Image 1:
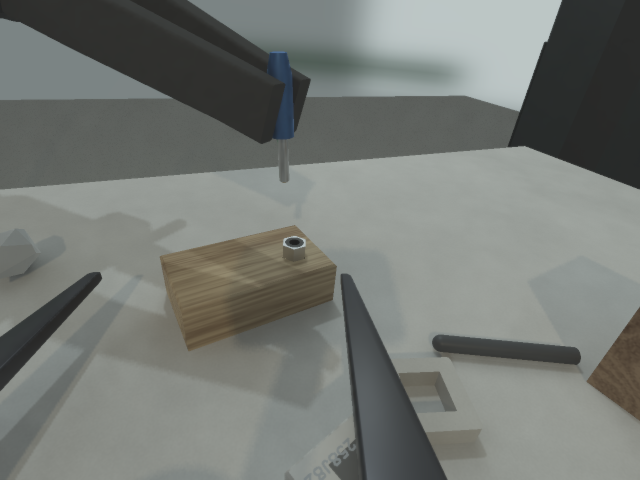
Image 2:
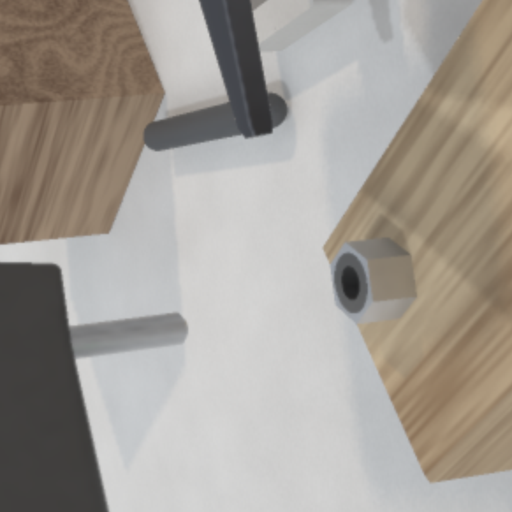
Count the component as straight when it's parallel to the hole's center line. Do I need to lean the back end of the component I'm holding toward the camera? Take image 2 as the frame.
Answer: No.

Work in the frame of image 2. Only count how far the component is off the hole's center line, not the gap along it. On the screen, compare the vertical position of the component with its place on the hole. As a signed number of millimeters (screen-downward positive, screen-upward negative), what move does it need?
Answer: -3 mm

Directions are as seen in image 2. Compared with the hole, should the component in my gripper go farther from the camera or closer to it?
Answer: It should go farther from the camera.

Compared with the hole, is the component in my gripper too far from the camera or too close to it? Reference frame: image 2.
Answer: It's too close to the camera.
